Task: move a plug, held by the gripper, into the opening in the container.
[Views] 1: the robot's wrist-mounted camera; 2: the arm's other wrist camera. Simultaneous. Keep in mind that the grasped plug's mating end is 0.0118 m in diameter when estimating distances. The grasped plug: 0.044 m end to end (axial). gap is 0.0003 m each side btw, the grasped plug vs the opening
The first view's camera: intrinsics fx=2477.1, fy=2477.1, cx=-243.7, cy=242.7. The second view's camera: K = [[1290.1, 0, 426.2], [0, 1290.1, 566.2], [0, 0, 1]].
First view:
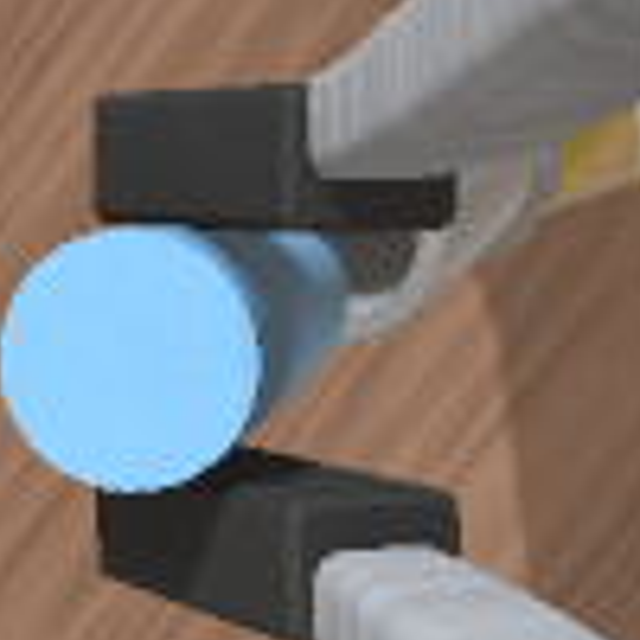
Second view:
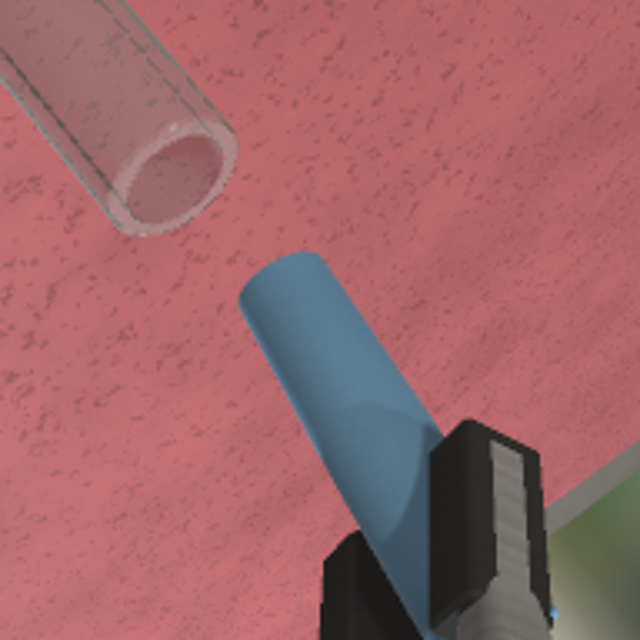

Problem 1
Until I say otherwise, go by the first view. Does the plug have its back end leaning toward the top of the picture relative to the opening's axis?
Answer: yes
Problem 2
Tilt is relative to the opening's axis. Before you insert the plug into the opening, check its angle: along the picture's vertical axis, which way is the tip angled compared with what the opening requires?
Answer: Down
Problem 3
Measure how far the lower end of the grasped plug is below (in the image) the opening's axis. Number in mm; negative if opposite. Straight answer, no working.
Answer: 2
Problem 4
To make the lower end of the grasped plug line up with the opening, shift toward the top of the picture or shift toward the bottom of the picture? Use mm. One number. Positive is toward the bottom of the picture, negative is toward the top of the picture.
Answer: -2
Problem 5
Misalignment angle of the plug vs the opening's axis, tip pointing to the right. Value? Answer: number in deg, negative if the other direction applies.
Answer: -4
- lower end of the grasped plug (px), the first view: (269, 299)
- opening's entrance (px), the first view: (329, 233)
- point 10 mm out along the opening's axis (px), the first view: (299, 254)
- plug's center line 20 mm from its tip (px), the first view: (215, 322)
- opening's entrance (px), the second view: (176, 180)
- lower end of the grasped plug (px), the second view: (281, 284)
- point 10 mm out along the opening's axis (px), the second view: (229, 245)
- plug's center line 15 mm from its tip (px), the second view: (352, 400)
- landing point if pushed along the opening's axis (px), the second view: (185, 167)
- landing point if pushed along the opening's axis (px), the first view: (325, 257)
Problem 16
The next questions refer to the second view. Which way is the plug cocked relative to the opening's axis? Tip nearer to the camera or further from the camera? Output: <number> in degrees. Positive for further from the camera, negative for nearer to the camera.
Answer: 0
